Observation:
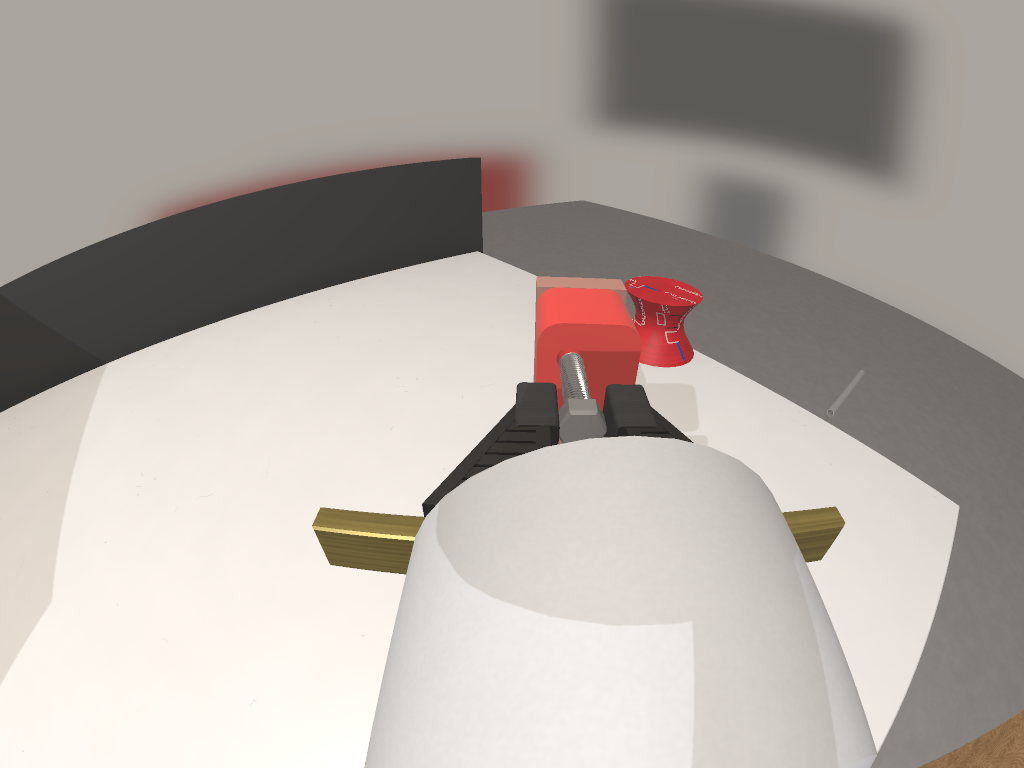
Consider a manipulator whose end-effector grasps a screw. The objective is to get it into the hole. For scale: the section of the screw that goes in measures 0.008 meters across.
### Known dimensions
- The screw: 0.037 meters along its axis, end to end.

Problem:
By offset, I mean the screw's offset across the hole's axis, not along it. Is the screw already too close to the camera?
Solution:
Yes
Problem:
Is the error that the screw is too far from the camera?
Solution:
No
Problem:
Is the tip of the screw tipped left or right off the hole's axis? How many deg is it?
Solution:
0°
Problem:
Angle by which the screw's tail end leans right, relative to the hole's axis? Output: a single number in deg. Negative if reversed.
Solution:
0
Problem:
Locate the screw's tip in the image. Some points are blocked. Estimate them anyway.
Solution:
(571, 362)
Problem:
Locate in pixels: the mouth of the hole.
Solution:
(568, 358)
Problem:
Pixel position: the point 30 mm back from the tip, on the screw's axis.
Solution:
(579, 415)
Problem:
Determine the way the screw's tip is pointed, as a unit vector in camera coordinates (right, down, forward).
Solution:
[0.04, -0.52, 0.85]
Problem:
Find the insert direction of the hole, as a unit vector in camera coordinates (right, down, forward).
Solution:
[0.04, -0.55, 0.84]
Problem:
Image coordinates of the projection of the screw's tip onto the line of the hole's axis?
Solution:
(570, 373)
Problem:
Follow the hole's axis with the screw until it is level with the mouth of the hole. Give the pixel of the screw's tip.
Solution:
(569, 347)
